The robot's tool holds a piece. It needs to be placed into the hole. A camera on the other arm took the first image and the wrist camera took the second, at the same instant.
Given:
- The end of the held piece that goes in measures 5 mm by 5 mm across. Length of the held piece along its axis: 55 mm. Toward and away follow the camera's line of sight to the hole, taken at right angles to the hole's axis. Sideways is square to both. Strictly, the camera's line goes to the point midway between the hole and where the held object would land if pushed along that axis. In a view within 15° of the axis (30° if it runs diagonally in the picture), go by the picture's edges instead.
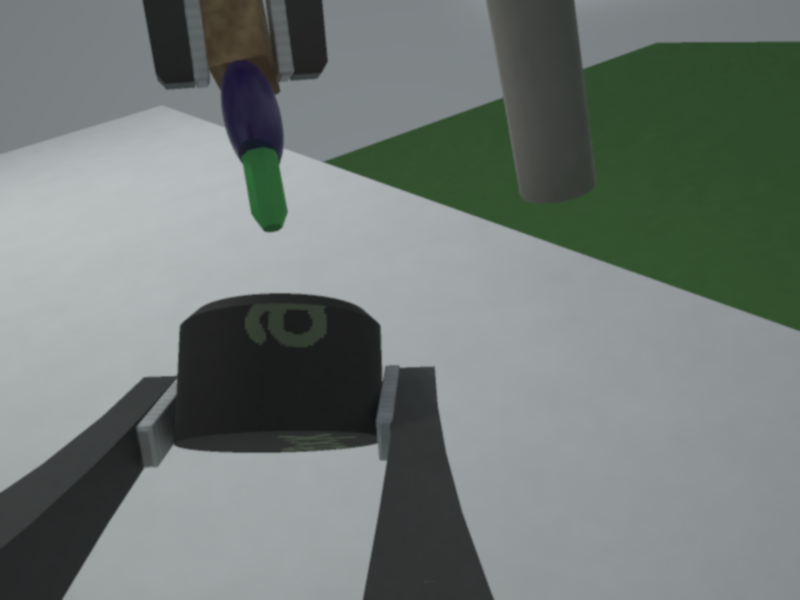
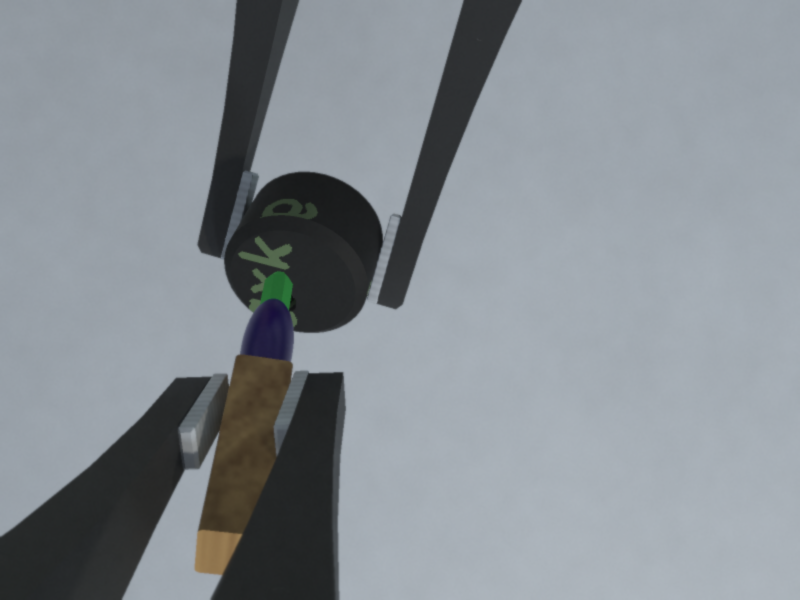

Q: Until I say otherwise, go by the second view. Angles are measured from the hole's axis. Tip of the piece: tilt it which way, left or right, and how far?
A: 9.9° to the right

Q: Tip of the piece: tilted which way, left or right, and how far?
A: 9.9° to the left

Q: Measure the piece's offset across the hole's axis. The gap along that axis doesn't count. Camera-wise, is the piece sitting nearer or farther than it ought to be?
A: nearer

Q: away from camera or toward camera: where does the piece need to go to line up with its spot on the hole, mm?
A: away from camera, 15.5 mm

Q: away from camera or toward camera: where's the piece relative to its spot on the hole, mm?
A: toward camera, 15.5 mm
